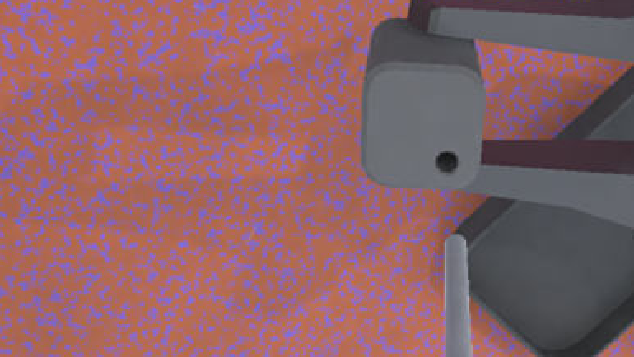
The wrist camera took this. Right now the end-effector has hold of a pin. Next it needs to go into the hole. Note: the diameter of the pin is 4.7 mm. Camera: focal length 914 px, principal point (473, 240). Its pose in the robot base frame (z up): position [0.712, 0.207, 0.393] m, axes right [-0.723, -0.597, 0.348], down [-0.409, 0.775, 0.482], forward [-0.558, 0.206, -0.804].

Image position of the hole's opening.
(446, 163)
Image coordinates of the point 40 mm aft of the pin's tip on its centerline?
(458, 343)
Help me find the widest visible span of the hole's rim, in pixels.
23 px
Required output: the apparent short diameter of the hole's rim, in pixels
21 px
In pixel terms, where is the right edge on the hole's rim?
(458, 162)
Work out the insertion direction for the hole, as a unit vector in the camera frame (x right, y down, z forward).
[-0.06, -0.45, 0.89]
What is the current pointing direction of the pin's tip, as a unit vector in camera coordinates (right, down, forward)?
[-0.03, -0.44, 0.90]
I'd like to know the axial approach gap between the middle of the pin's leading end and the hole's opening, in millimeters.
22.1 mm
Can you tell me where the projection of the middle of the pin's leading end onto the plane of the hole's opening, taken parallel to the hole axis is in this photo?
(451, 202)
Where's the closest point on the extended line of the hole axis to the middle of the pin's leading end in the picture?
(450, 201)
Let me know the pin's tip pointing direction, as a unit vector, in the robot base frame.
[-0.30, -0.14, -0.94]
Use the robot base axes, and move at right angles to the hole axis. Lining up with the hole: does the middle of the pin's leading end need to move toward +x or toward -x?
+x
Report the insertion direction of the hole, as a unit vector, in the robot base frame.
[-0.27, -0.13, -0.95]
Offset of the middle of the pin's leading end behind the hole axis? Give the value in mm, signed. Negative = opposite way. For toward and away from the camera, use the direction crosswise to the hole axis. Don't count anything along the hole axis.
10.1
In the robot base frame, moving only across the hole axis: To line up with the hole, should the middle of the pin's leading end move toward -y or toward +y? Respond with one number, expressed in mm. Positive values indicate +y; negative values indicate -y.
-7.2
